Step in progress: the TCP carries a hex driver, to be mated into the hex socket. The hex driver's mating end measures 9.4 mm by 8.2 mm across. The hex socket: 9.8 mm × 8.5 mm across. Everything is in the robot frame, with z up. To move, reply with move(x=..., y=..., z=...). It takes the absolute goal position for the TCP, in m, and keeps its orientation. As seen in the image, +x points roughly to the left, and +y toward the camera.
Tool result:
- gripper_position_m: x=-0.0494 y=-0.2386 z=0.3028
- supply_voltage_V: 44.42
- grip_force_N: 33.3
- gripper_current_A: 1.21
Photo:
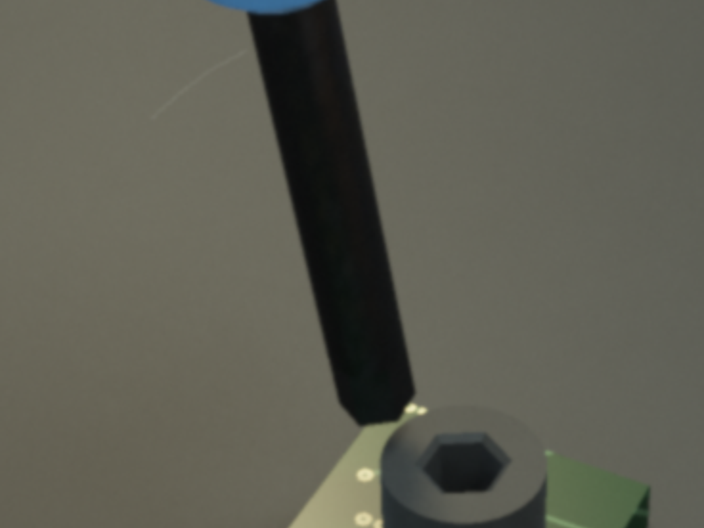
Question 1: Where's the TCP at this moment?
x=-0.0494 y=-0.2386 z=0.3028

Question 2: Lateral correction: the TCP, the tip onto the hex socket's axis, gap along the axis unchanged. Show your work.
Now at x=-0.0494 y=-0.2386 z=0.3028
Move by x=-0.0107 y=0.0048 z=0.0000
x: -0.0494 - 0.0107 = -0.0601
y: -0.2386 + 0.0048 = -0.2338
z: 0.3028 + 0.0000 = 0.3028
So: move(x=-0.0601, y=-0.2338, z=0.3028)

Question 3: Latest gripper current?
1.21 A

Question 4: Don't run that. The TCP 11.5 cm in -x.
move(x=-0.1644, y=-0.2386, z=0.3028)
